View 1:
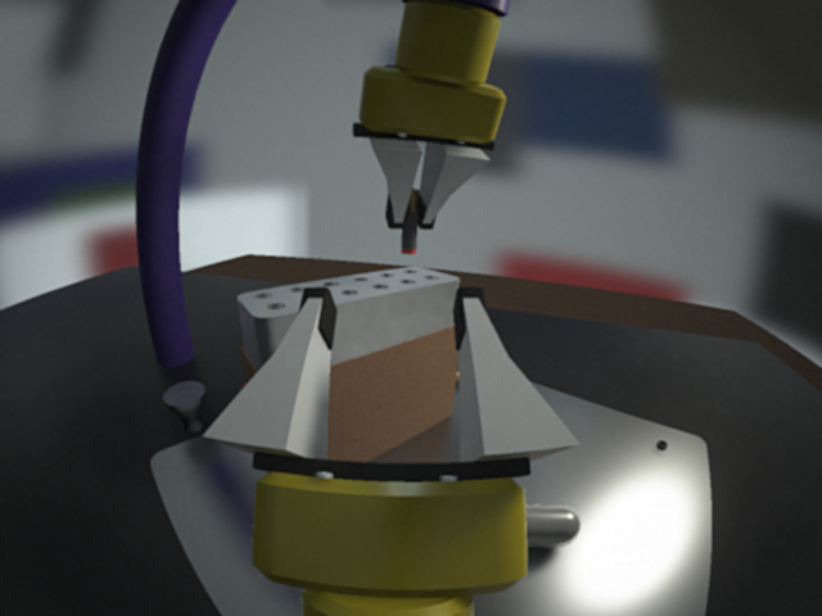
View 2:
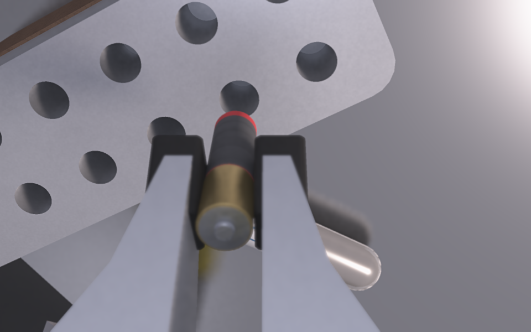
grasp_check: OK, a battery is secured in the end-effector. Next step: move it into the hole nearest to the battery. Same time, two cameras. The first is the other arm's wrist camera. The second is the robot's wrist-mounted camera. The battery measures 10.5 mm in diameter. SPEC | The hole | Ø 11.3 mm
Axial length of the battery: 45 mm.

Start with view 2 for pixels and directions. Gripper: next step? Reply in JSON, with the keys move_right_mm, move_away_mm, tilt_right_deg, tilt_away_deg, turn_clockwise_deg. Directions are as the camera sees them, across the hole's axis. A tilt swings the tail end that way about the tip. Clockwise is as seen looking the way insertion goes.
{"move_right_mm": 0.1, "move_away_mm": -0.3, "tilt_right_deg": 0, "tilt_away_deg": 0, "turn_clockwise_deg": 0}
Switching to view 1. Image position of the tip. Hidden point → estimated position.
[408, 253]
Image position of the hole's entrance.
[407, 281]
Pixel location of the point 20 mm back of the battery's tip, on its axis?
[409, 224]
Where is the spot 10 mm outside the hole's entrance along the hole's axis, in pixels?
[408, 267]
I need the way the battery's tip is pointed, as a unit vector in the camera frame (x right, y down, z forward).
[-0.04, 0.95, 0.31]
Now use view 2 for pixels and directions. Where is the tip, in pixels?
[235, 129]
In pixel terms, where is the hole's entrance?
[239, 99]
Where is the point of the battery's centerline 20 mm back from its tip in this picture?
[231, 167]
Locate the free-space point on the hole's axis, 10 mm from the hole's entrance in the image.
[237, 113]
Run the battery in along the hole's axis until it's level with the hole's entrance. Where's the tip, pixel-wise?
[238, 100]
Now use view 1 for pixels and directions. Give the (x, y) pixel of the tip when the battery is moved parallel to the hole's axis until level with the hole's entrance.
[407, 281]
